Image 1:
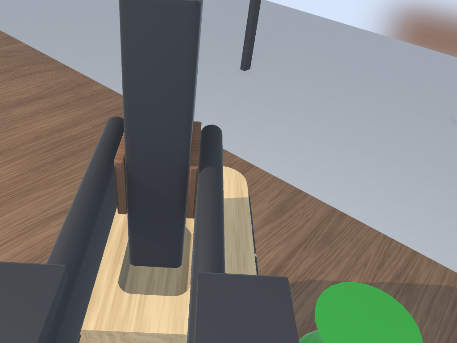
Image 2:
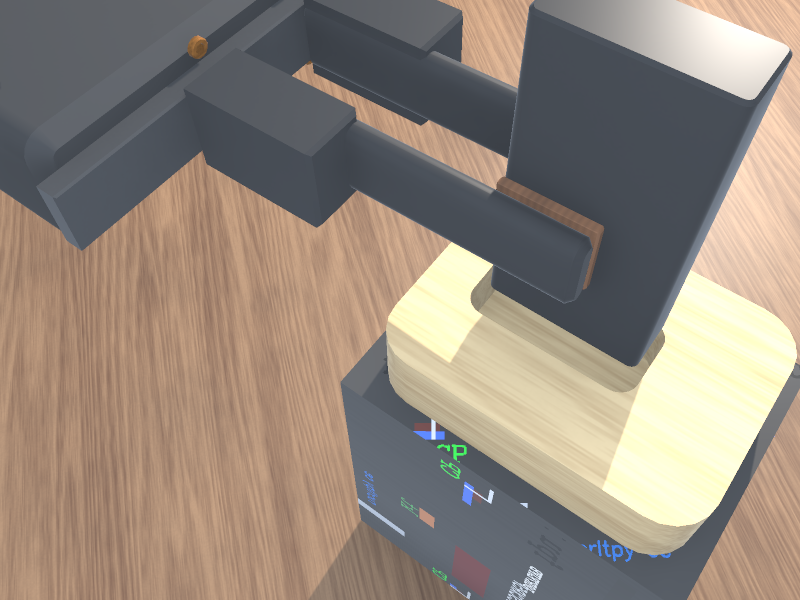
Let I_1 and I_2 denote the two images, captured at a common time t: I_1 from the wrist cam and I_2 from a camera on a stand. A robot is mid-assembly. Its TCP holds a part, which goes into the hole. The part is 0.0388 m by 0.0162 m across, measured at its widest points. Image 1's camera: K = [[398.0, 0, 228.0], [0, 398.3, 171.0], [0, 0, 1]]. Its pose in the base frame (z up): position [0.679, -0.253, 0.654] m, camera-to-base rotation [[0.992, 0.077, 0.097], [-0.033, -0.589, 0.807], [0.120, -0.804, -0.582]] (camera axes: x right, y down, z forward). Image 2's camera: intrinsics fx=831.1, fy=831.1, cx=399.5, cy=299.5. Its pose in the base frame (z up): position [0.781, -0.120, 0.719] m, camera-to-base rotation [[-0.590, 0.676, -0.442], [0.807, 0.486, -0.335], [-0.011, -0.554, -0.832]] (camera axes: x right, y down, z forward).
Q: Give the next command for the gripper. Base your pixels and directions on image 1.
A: It's lined up and straight, so slide it straight in.
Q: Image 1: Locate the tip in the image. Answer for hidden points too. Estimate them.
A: [161, 224]
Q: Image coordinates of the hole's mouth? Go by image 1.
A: [160, 241]
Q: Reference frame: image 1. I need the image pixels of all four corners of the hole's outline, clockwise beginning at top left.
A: [138, 197], [195, 202], [189, 297], [115, 293]
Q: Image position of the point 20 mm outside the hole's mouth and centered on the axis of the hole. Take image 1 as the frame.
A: [162, 198]
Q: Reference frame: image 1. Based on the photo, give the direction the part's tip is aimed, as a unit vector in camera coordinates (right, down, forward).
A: [-0.12, 0.80, 0.58]
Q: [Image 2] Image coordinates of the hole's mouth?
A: [565, 316]
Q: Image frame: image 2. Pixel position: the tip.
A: [575, 303]
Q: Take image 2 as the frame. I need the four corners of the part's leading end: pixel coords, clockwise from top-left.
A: [524, 246], [662, 322], [632, 367], [491, 286]
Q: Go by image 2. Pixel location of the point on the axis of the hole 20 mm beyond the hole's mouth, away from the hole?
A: [579, 268]
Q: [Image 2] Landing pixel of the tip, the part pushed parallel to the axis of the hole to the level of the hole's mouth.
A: [570, 319]
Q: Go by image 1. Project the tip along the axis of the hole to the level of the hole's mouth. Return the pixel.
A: [161, 238]
